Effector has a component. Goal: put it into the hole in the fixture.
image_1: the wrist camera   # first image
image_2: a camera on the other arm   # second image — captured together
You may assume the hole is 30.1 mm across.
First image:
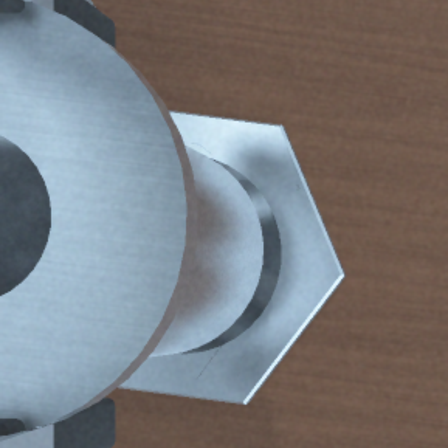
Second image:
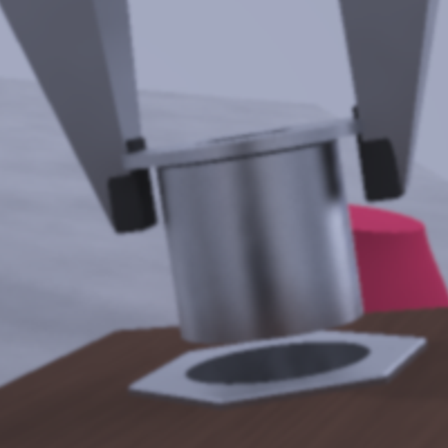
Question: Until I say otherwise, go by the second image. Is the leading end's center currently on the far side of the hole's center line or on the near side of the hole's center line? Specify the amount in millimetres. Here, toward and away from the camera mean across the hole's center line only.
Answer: 0.1 mm to the far side
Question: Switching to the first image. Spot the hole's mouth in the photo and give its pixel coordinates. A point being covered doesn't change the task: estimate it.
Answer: (181, 253)
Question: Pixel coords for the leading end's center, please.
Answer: (158, 249)
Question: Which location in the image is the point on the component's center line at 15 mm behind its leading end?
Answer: (84, 237)
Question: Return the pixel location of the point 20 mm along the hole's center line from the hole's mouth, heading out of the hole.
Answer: (92, 238)
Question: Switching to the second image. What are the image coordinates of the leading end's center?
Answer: (271, 323)
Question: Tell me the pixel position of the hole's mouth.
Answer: (276, 361)
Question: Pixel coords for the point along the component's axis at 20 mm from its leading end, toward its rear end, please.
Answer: (253, 202)
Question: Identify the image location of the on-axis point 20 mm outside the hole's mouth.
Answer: (258, 241)
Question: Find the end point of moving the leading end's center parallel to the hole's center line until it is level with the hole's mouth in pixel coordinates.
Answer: (276, 361)
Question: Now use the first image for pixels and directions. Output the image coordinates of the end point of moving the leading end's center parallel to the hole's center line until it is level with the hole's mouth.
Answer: (182, 254)
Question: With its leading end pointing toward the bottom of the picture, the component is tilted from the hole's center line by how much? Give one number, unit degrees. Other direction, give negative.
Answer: 0
